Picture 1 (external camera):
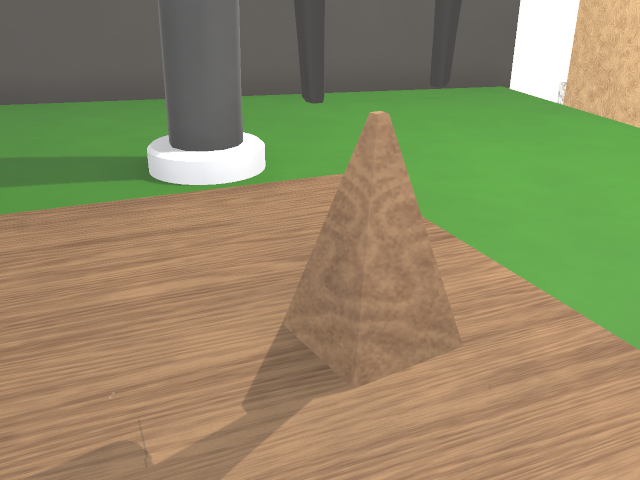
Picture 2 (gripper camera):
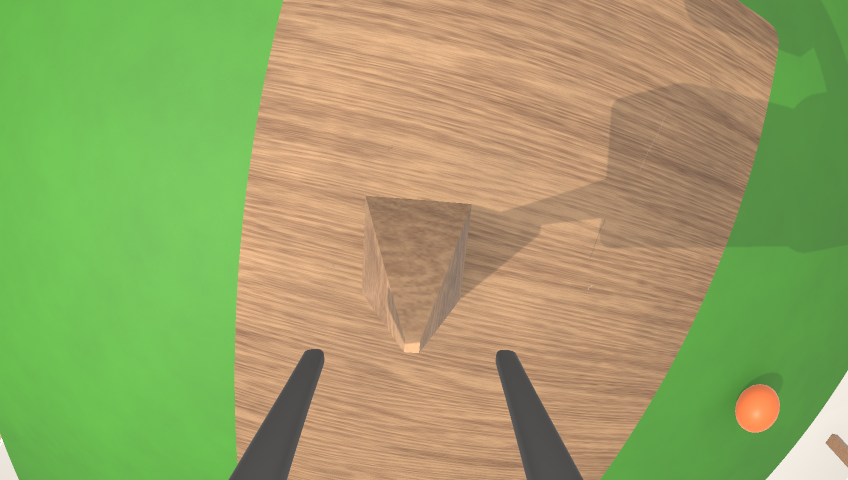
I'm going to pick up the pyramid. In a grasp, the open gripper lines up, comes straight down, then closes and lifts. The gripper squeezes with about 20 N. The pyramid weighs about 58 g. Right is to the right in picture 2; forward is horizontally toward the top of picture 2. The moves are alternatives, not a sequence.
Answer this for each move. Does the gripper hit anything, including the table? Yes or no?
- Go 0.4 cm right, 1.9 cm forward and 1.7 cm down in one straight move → No
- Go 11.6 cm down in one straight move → Yes
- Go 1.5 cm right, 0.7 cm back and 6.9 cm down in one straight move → Yes
